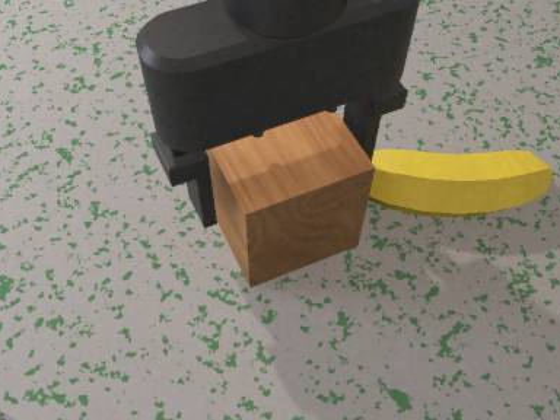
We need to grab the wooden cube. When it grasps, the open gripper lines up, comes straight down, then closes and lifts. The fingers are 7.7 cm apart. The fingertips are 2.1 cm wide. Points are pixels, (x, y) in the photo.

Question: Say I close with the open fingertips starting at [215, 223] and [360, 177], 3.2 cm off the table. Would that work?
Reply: Yes.
